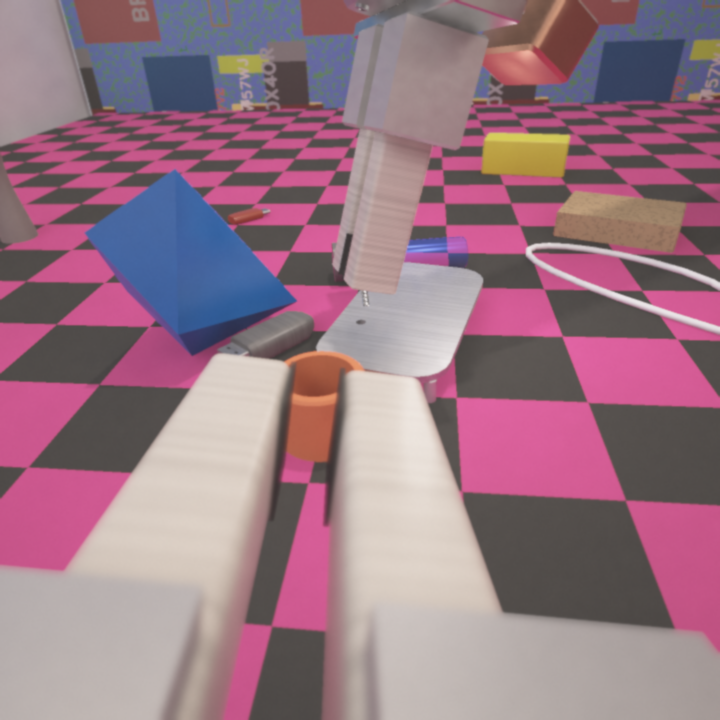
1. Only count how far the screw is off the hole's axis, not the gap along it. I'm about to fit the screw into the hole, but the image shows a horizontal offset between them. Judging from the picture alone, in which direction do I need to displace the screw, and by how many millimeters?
Left, 2.6 mm.
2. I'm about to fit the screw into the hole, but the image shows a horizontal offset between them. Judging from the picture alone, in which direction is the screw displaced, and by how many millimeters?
Right, 2.6 mm.
